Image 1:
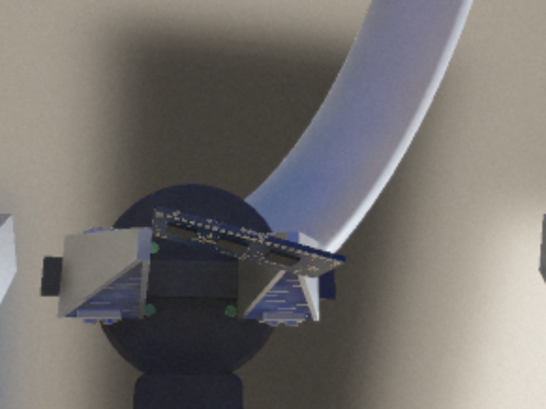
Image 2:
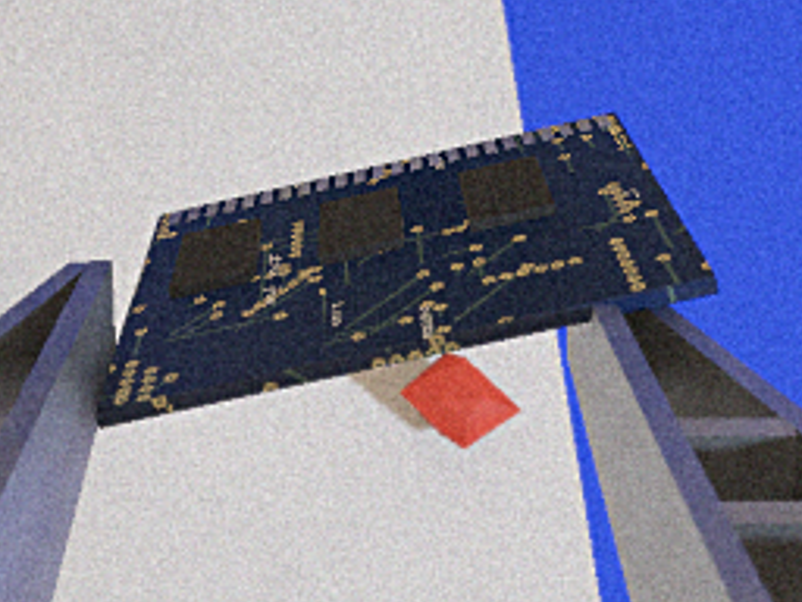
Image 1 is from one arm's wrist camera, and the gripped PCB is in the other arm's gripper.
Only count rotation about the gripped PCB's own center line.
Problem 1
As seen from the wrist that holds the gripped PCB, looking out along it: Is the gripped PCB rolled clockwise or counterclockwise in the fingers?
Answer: counterclockwise
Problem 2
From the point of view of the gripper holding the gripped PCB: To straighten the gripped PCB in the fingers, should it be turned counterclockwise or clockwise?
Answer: clockwise
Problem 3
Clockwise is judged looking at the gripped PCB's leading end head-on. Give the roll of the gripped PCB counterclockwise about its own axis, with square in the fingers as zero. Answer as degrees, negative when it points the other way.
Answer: -13
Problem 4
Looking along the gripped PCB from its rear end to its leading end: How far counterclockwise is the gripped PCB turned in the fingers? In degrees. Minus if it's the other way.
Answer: 13
